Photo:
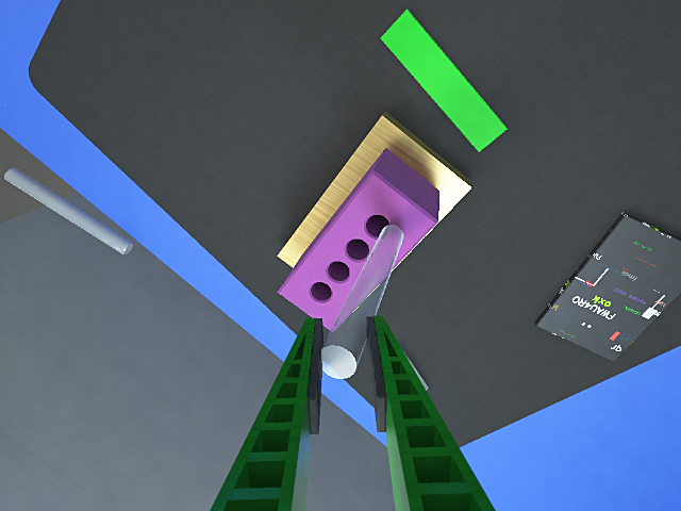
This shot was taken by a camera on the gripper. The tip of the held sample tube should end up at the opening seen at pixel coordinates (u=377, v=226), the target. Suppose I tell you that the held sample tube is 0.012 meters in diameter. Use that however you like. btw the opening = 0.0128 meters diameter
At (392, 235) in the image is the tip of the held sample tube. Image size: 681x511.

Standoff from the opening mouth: 0.48 cm
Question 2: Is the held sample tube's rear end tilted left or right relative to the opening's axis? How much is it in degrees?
Left, 3 deg
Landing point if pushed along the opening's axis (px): (393, 231)
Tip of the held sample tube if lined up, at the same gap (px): (376, 230)
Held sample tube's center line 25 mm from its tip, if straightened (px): (387, 255)
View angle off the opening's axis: 23 deg
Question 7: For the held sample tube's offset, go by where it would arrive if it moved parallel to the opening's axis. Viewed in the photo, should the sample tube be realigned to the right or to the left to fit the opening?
Left
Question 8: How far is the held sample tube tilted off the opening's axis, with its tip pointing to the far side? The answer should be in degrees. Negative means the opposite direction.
1
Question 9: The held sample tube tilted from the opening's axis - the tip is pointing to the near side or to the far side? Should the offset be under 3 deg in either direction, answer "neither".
neither
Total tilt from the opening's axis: 4 deg
